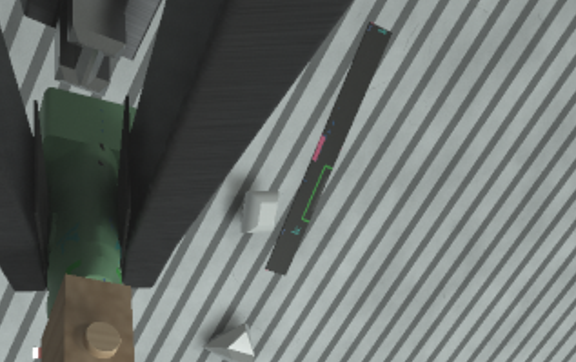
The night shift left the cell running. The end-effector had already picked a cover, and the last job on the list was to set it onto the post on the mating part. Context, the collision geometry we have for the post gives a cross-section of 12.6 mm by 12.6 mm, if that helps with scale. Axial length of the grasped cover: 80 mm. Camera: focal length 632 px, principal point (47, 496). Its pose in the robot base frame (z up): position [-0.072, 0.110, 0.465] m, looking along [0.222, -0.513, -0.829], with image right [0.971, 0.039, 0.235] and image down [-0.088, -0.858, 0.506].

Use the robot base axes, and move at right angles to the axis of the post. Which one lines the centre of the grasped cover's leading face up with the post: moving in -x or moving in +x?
+x

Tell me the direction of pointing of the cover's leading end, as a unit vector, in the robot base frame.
[0.18, 0.58, -0.79]

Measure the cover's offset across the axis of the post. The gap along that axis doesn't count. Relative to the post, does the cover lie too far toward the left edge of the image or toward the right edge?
It lies too far toward the left edge.

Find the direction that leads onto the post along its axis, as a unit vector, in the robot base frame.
[0.18, 0.58, -0.79]

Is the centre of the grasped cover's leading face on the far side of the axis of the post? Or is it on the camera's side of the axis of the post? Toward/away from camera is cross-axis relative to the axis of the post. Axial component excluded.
Far side

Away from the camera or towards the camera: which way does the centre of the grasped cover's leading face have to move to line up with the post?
Towards

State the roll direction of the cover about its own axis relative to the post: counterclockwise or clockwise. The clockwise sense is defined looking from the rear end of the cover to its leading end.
Counterclockwise

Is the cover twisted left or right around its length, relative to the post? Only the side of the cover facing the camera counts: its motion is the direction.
Left

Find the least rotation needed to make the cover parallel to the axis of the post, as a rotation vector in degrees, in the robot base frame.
[0, 0, 0]

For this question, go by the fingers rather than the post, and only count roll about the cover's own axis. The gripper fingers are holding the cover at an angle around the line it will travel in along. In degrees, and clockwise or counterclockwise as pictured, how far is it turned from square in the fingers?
17 degrees, clockwise

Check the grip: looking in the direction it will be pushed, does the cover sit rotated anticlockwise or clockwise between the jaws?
It sits rotated clockwise between the jaws.

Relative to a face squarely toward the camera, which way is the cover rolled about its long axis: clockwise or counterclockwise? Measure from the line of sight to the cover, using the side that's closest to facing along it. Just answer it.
Clockwise

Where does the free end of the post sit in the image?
(89, 68)

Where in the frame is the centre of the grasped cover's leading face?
(81, 143)

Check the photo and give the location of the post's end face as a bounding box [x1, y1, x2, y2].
[66, 41, 113, 92]

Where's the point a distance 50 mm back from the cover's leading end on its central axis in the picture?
(83, 335)

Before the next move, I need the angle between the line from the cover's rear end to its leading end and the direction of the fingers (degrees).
69°

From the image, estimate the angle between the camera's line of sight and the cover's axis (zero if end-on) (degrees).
37°

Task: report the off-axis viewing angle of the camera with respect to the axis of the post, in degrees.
33°

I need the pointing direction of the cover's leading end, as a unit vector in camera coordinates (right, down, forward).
[0.02, -0.92, 0.40]
